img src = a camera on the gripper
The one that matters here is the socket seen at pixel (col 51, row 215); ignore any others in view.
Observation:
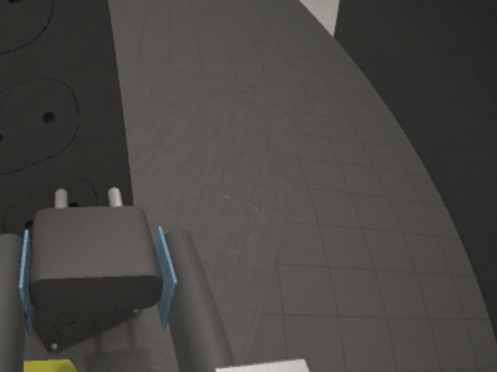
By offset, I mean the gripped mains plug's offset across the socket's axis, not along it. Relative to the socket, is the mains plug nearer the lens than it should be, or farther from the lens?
Nearer
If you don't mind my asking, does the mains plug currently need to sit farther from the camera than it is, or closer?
farther
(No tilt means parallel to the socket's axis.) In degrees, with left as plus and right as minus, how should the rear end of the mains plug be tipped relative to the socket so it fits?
-16°
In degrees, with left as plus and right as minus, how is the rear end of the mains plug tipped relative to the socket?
+16°
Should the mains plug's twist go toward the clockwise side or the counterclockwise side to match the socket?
counterclockwise
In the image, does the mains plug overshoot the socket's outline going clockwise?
Yes.
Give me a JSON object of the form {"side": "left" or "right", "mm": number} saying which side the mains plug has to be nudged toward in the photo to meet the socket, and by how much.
{"side": "left", "mm": 16.3}
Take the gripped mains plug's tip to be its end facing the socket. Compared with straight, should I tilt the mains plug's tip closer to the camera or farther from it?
Closer to the camera.
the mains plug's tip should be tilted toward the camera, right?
yes
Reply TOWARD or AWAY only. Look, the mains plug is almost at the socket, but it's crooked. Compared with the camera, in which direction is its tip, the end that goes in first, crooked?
AWAY
